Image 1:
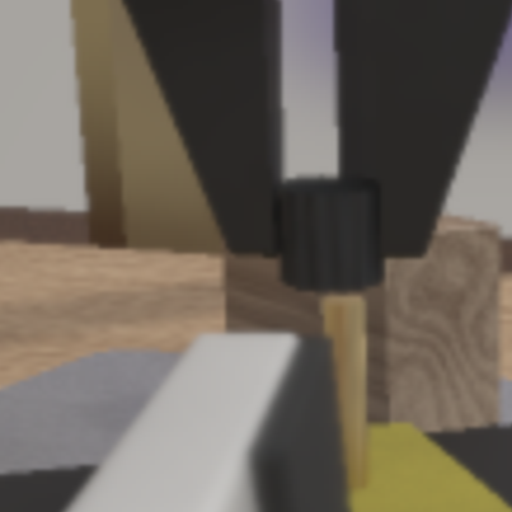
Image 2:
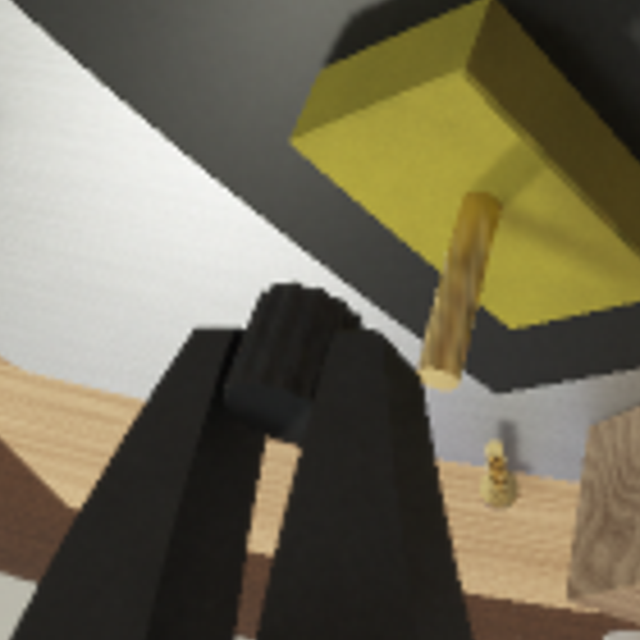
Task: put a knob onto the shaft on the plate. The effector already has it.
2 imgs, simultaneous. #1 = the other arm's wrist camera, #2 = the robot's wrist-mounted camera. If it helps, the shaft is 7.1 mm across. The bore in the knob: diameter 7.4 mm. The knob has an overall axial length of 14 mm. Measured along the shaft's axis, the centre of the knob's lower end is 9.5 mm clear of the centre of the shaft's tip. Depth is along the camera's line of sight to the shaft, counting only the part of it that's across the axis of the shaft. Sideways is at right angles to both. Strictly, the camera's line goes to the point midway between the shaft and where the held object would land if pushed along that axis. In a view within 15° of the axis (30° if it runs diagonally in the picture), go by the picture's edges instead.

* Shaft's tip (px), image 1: (343, 299)
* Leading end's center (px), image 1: (333, 279)
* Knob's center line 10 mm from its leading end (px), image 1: (330, 213)
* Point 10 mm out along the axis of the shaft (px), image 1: (341, 241)
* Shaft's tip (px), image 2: (437, 379)
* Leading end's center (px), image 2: (313, 318)
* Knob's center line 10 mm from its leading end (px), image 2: (289, 386)
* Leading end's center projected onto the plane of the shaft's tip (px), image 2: (333, 255)
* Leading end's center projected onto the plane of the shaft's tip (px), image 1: (335, 341)
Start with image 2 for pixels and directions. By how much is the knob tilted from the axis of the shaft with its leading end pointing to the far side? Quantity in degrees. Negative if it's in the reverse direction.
4
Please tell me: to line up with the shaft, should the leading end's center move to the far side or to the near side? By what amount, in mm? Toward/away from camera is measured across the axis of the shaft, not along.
Far side, 27.7 mm
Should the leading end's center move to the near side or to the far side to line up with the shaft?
Far side
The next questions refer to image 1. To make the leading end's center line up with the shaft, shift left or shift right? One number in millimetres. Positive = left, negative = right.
-1.5
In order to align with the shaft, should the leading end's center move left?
No
